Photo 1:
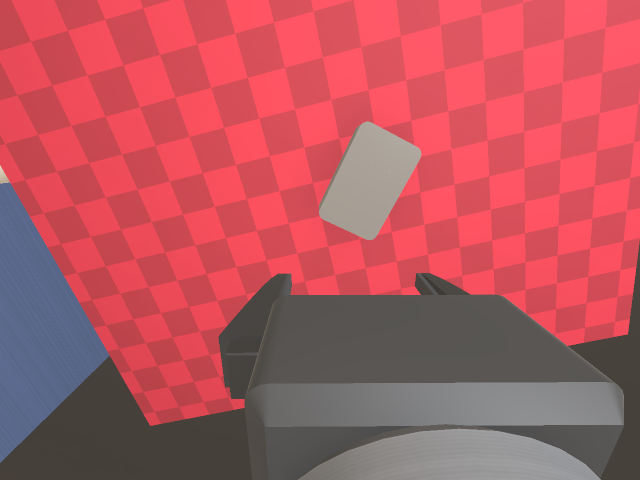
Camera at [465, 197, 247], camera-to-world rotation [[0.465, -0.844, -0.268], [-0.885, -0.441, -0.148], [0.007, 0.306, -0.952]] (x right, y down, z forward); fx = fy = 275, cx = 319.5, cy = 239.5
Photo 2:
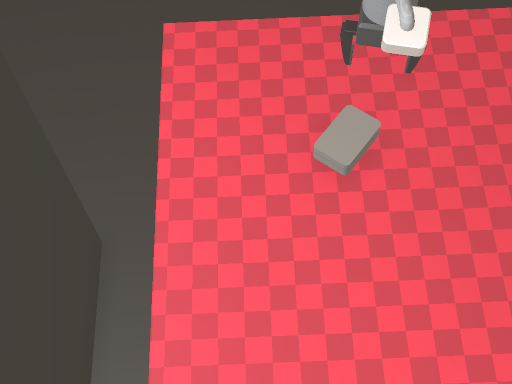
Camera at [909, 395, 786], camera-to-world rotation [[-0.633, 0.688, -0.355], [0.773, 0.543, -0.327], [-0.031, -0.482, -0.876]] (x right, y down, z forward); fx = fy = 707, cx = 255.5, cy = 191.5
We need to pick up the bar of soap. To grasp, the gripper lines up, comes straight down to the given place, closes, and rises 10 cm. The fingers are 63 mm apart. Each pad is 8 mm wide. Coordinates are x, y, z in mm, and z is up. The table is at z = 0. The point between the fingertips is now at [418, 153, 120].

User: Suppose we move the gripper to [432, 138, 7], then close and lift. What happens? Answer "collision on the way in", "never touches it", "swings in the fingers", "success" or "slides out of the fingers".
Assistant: collision on the way in

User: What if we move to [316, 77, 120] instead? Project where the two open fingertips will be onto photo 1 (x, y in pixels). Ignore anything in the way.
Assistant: [327, 455] and [424, 454]

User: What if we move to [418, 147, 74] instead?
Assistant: [305, 252] and [398, 252]
